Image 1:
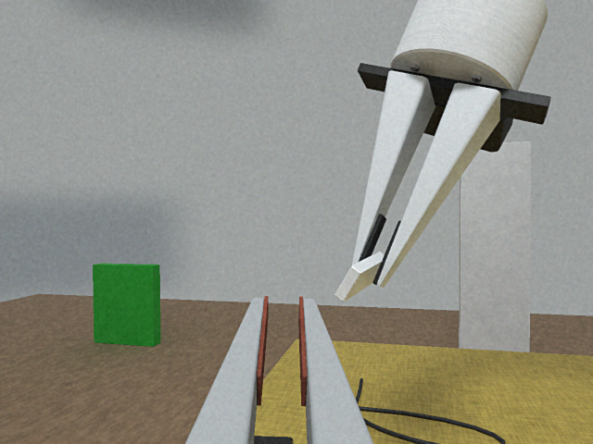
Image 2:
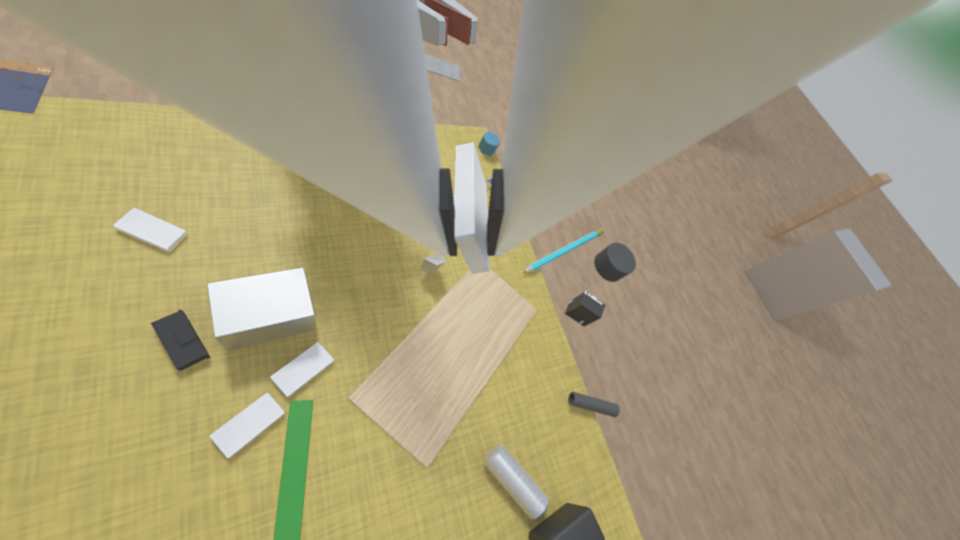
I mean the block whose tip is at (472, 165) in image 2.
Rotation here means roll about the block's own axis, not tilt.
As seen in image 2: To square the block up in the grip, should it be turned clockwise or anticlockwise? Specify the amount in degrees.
14.3 deg clockwise

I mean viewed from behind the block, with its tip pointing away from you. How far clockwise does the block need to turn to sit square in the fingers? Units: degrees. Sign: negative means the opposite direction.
14.3

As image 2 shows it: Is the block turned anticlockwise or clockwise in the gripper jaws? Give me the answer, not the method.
anticlockwise

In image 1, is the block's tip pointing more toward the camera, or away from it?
toward

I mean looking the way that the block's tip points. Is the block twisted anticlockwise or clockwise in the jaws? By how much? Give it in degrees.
14.3 deg anticlockwise
